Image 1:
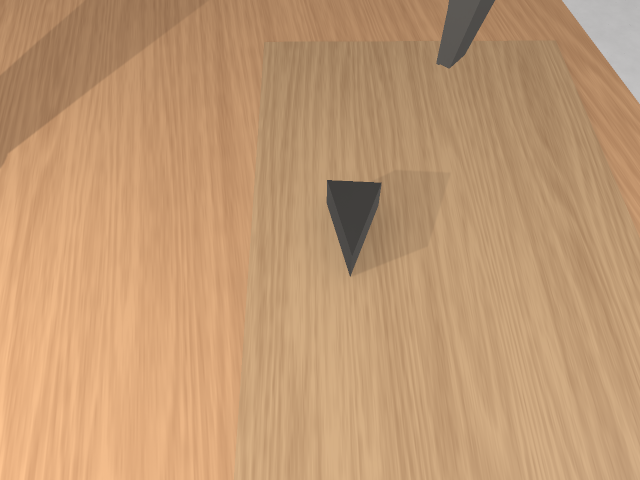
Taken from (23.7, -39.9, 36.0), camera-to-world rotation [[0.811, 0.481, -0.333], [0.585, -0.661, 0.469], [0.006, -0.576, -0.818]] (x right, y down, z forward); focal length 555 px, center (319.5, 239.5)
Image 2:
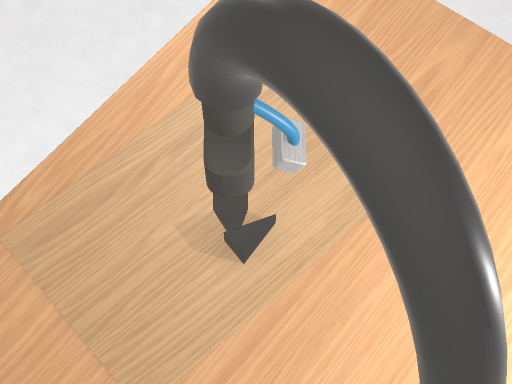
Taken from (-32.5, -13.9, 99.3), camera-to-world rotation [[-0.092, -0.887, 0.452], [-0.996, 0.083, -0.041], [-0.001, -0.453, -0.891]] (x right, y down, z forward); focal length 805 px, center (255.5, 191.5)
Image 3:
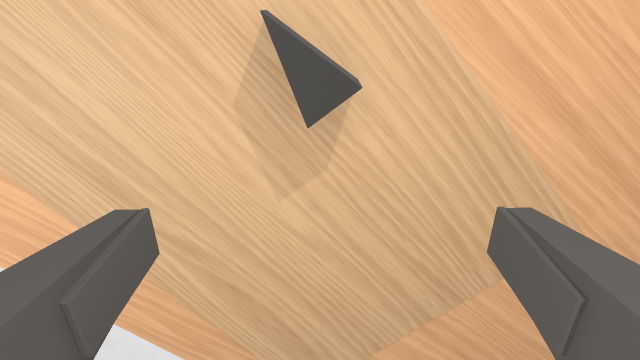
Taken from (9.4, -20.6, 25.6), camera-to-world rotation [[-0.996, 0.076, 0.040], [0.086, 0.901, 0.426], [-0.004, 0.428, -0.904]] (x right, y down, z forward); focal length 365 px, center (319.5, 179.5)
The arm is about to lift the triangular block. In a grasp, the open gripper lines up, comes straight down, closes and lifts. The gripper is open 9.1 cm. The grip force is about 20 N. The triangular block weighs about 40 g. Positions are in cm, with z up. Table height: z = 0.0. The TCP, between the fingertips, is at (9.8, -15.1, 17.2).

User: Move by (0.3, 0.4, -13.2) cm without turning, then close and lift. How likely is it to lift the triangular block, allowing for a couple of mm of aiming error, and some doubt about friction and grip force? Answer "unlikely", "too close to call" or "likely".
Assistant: unlikely

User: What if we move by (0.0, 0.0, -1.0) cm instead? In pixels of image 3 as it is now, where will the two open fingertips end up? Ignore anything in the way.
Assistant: (169, 212) and (476, 210)

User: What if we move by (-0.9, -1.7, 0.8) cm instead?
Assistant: (157, 186) and (552, 184)

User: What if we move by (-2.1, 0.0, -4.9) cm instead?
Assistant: (260, 157) and (493, 156)

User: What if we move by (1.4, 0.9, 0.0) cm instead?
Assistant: (114, 261) and (435, 260)

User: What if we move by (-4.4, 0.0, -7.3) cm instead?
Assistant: (318, 133) and (522, 132)
